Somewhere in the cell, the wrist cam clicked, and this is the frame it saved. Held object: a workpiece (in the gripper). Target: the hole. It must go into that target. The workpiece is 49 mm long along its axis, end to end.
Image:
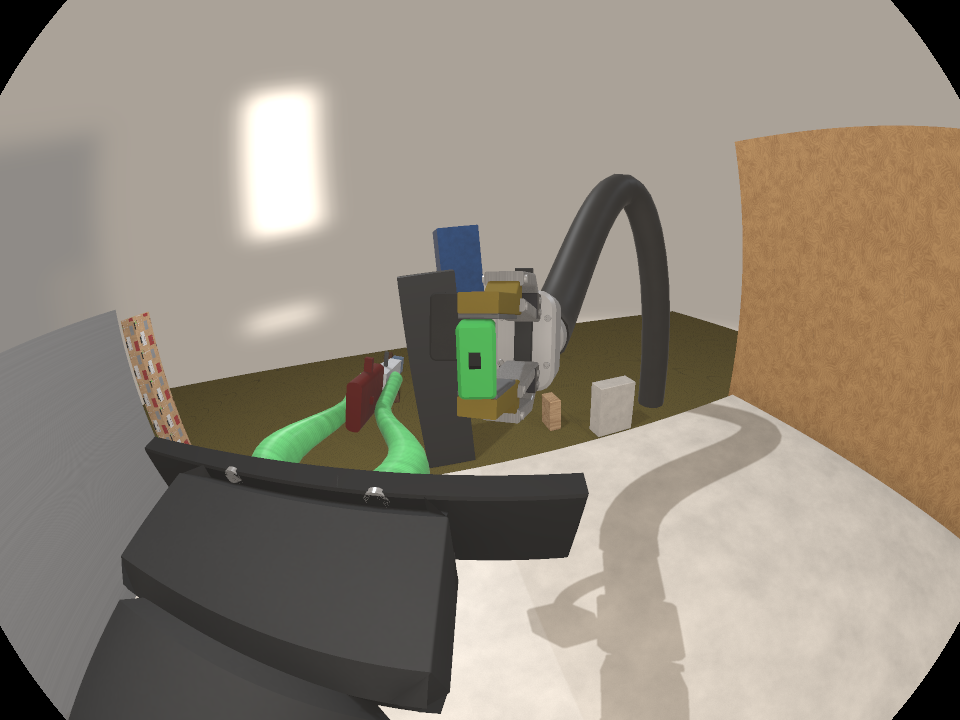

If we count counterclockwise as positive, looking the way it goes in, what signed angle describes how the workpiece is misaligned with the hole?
-10.9°

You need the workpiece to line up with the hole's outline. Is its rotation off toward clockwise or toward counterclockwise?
It's off toward clockwise.

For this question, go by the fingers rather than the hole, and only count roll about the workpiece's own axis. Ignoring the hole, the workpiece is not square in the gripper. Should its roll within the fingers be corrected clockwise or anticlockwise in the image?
Anticlockwise

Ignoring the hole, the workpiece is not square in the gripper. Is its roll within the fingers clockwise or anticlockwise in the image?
Clockwise

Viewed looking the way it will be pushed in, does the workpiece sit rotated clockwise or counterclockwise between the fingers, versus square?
clockwise

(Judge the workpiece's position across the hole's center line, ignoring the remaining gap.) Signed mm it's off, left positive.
30.8 mm

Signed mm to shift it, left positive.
-30.8 mm

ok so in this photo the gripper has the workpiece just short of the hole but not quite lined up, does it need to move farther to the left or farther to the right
farther to the right

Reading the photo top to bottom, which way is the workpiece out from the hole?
Toward the bottom

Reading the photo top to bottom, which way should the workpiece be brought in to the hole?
Toward the top
